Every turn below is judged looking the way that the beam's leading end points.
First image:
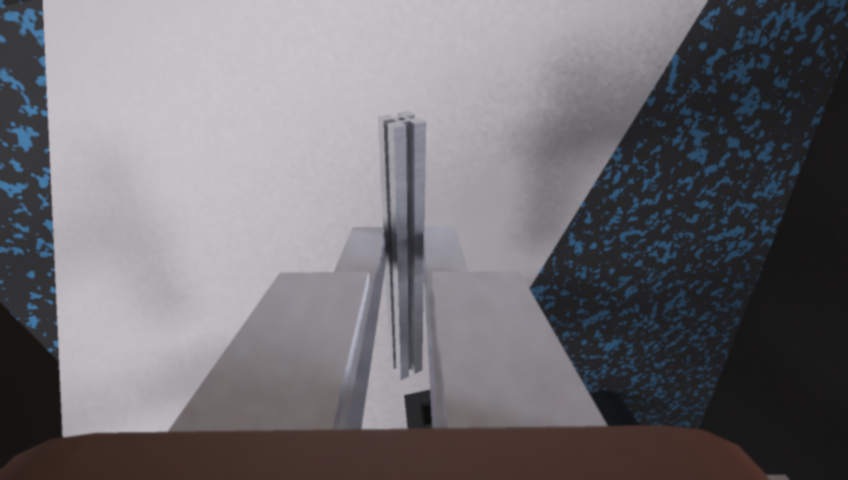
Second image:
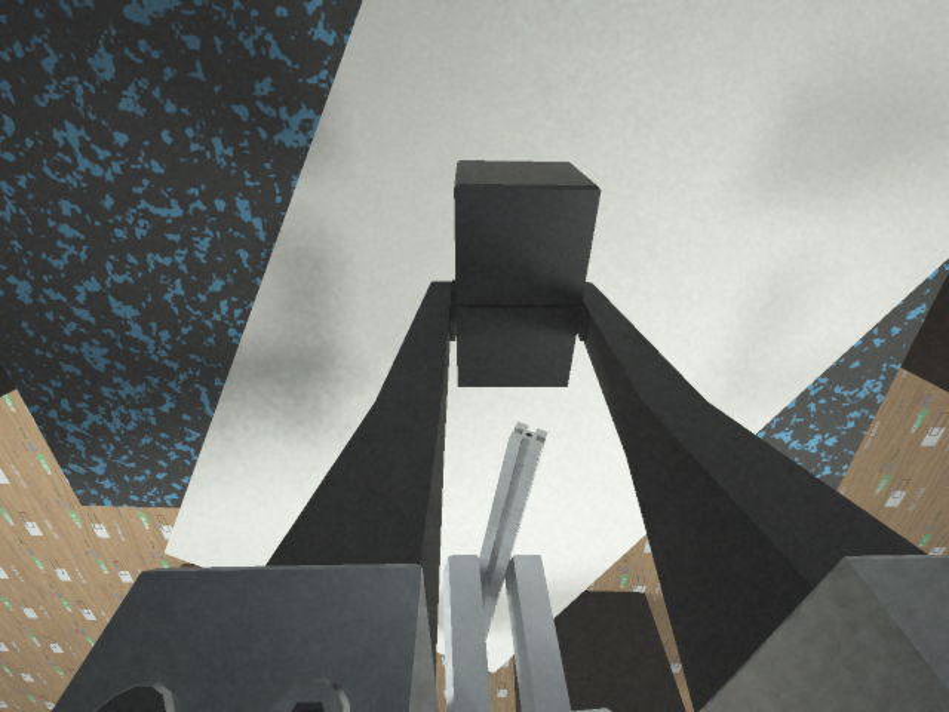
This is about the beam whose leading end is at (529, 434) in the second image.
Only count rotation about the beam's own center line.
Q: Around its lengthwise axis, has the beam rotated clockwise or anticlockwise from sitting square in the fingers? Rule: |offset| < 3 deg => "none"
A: Anticlockwise

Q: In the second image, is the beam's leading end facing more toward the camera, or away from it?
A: Toward
